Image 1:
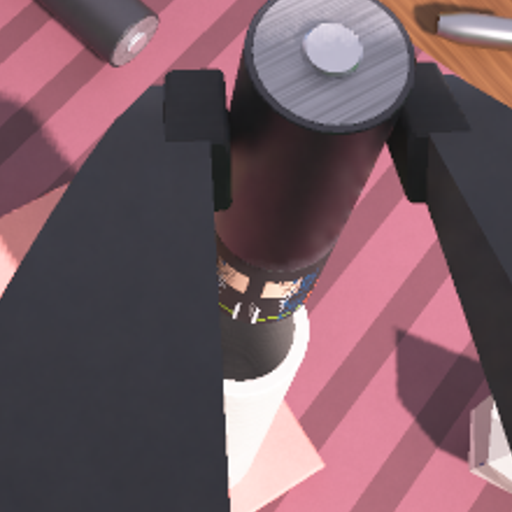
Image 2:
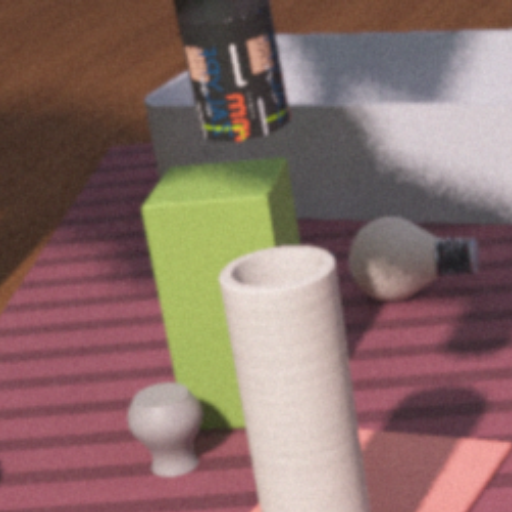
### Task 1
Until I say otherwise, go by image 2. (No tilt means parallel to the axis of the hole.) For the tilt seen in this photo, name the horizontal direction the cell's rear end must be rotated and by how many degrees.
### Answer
Right, 2°
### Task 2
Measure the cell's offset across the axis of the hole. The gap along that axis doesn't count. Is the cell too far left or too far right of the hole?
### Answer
left
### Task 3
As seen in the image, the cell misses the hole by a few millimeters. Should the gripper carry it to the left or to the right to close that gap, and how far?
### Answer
To the right, 1.5 mm
